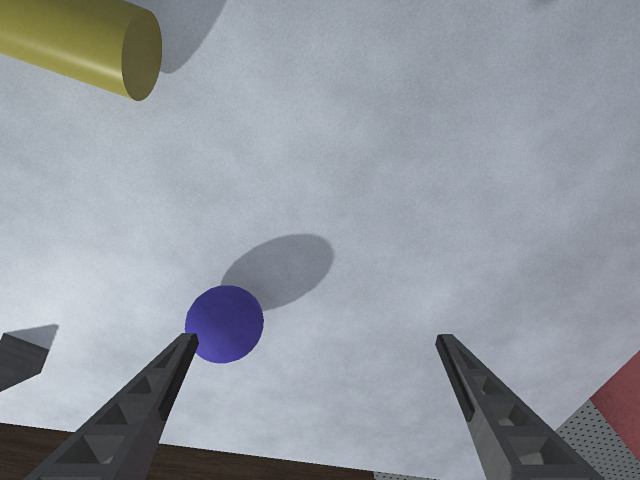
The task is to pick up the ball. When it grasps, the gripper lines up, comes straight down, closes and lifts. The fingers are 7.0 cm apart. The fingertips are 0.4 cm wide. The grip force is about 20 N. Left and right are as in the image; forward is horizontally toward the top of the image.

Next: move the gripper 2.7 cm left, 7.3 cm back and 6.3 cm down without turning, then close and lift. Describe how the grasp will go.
A finger hits the ball on the way in.
